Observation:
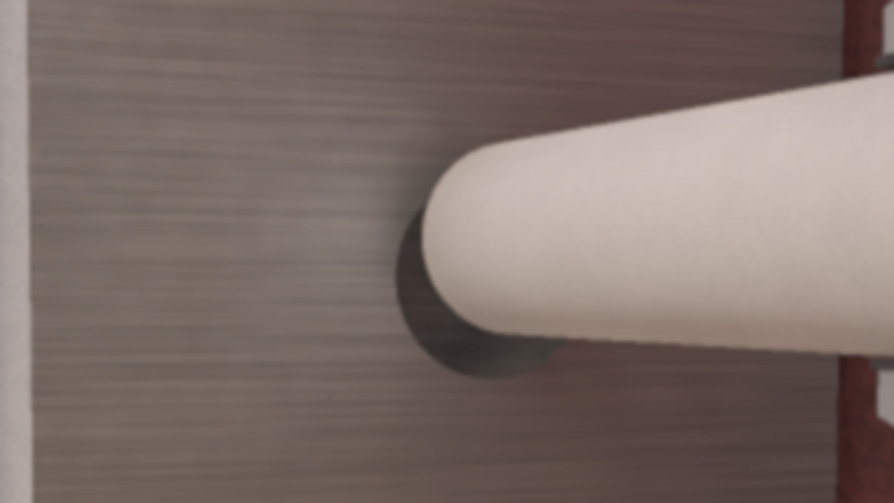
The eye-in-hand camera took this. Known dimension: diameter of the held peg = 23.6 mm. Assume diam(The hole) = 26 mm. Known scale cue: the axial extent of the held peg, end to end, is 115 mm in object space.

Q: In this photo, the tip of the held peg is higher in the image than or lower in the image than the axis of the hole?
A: Higher

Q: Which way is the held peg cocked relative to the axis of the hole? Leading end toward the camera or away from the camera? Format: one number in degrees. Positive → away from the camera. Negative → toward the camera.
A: 0

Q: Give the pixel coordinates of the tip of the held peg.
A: [513, 238]

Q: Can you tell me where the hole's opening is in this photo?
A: [492, 278]

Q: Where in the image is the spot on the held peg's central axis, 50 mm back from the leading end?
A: [691, 228]

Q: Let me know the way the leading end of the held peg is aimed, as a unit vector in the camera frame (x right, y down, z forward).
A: [-0.42, -0.06, 0.91]

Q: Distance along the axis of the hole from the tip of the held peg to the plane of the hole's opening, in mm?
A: 7.4 mm

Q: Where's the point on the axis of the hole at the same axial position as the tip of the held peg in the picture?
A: [513, 277]

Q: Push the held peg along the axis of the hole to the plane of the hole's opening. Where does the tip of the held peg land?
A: [492, 240]

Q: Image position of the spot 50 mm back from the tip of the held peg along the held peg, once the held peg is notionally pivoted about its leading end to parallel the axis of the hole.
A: [691, 228]
